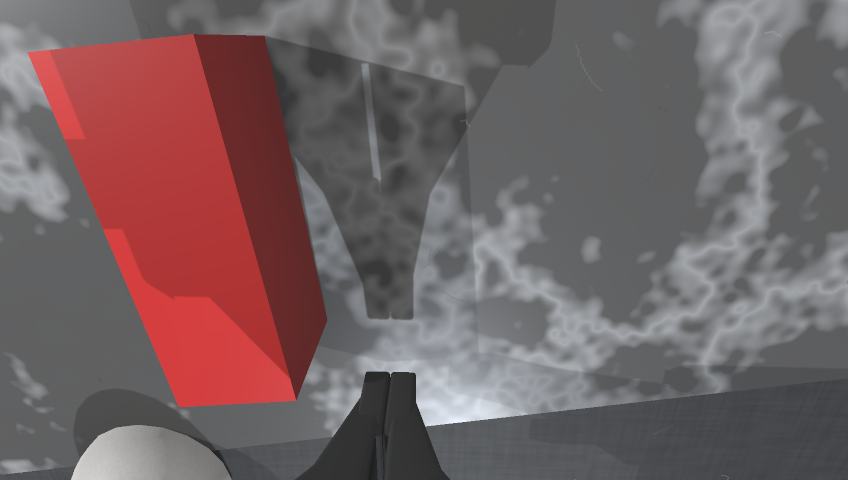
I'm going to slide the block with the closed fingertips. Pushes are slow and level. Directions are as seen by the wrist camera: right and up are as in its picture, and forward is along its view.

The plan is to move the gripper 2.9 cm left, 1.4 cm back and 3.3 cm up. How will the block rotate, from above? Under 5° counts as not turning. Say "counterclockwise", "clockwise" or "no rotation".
clockwise

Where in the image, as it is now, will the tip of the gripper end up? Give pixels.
[261, 270]
